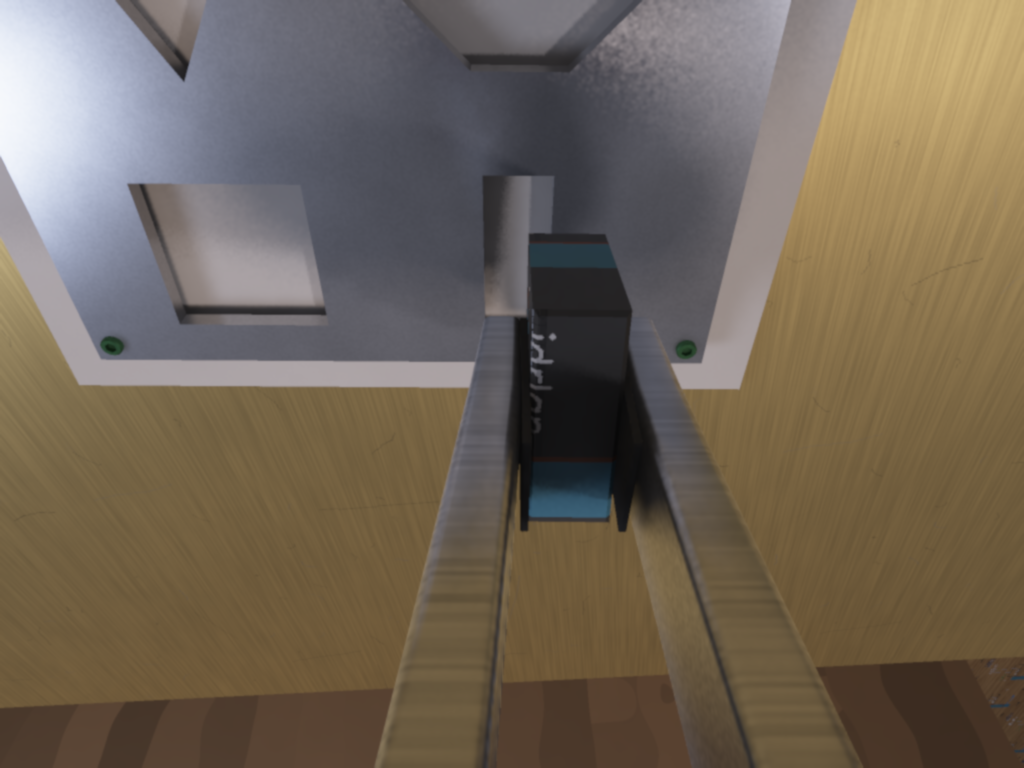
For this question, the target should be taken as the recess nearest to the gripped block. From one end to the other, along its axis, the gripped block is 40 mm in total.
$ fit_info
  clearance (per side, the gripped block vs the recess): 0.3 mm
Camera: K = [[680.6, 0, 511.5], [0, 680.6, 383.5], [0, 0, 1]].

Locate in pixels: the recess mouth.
(516, 262)
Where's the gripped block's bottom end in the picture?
(561, 328)
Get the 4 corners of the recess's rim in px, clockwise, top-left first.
(482, 175), (554, 176), (545, 334), (485, 334)
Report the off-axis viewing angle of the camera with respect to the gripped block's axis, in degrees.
26
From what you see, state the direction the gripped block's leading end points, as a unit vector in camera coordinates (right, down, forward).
[0.00, -0.51, 0.86]
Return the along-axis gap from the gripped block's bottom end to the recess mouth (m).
0.0257
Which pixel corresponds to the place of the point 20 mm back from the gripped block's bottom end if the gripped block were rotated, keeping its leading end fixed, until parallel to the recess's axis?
(567, 386)
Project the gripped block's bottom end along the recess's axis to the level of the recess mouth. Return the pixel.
(555, 269)
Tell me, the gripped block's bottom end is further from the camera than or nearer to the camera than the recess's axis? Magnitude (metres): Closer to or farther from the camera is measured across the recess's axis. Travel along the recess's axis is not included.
0.0028 m further
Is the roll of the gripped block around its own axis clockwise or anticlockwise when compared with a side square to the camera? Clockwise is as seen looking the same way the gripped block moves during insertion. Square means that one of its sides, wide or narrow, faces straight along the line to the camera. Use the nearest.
Clockwise
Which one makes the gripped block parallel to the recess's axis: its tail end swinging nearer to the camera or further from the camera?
Further
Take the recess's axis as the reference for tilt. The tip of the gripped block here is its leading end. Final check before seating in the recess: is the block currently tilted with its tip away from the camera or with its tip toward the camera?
It is tilted with its tip 10° away from the camera.
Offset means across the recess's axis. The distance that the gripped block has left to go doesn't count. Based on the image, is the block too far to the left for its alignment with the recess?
No
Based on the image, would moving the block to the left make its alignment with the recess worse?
No
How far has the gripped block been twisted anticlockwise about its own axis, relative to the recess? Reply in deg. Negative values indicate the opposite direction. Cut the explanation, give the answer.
0
